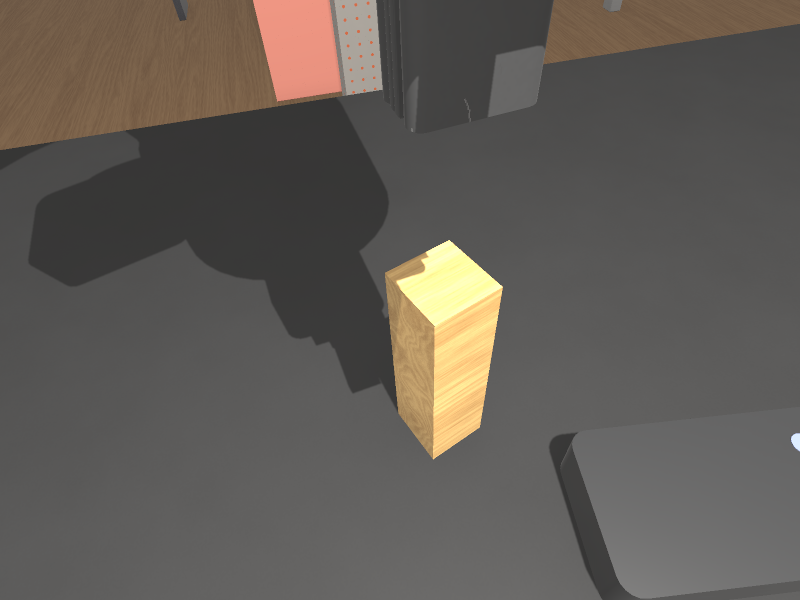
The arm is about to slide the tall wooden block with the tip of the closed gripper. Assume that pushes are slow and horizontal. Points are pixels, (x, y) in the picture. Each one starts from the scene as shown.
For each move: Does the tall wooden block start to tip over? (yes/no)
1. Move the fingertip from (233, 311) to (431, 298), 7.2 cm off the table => yes
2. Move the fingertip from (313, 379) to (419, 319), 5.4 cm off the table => yes
